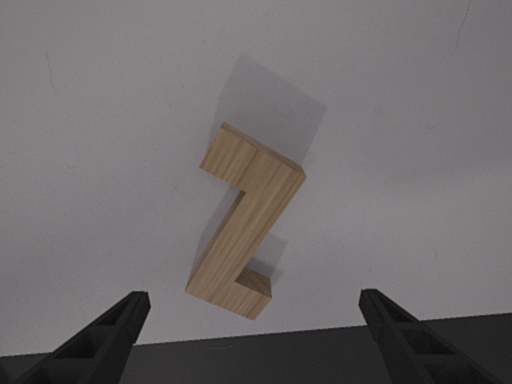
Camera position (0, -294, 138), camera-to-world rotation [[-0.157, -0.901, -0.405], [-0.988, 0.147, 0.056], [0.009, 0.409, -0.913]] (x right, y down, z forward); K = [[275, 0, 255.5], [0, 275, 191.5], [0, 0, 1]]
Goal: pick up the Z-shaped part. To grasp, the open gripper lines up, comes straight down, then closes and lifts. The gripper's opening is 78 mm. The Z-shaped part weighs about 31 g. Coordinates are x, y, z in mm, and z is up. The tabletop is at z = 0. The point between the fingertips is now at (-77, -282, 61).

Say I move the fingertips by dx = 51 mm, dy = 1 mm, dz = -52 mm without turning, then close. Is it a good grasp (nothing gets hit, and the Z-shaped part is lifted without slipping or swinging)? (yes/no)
no

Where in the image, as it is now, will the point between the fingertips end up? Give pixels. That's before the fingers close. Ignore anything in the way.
(235, 134)

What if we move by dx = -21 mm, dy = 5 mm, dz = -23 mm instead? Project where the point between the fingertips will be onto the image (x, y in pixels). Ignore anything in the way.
(251, 295)

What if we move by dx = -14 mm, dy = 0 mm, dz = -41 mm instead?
(258, 259)
